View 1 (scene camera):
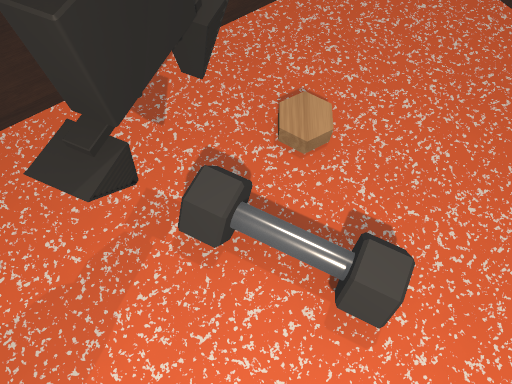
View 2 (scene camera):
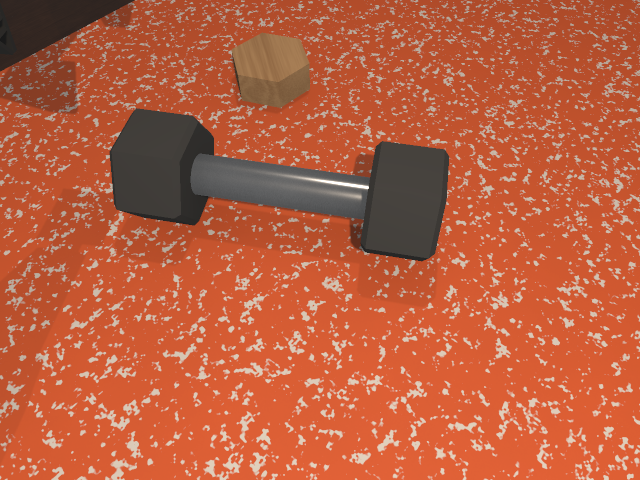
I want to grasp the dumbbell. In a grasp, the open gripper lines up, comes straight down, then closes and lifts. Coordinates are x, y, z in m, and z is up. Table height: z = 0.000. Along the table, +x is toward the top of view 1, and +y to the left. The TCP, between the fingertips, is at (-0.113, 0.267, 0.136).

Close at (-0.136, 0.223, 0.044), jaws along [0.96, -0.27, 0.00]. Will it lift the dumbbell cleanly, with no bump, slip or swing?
No.
